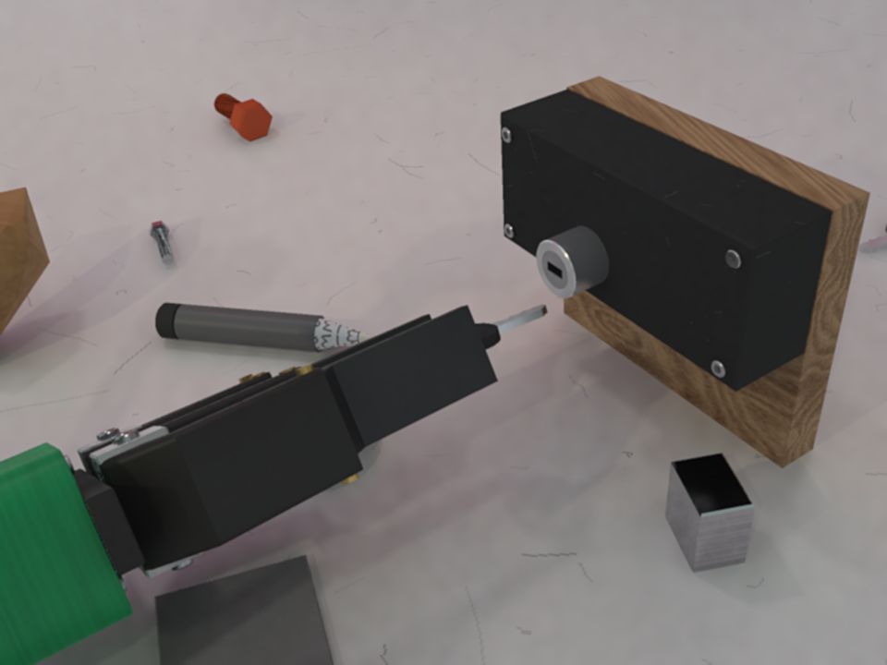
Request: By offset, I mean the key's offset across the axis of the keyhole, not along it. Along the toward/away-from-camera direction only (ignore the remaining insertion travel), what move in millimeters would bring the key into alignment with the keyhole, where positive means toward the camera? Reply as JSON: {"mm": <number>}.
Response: {"mm": 7}
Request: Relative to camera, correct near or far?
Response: Near
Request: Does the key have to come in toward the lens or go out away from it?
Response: in
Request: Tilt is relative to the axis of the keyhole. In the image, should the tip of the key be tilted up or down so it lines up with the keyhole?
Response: up
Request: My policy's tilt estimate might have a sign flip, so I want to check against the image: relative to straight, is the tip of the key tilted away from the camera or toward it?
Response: The tip is tilted toward the camera.
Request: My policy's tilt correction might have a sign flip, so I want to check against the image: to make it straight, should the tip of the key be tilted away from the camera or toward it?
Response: The tip should be tilted away from the camera.
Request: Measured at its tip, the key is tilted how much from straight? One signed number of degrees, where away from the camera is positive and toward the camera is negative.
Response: -3°
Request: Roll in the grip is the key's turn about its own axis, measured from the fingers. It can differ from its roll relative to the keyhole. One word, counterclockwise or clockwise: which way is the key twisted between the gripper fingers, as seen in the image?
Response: clockwise
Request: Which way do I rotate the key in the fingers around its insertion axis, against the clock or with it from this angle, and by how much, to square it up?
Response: Against the clock, 11°
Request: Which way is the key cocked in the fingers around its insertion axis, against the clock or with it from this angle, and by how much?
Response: With the clock, 11°
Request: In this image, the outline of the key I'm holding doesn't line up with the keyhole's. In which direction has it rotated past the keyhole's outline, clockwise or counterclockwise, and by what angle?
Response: Counterclockwise, 25°.
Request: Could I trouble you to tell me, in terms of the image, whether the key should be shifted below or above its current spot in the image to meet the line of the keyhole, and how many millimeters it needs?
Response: Above, 10 mm
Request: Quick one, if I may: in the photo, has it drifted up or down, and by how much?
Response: Down, 10 mm
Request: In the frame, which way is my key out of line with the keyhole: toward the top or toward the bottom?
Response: bottom
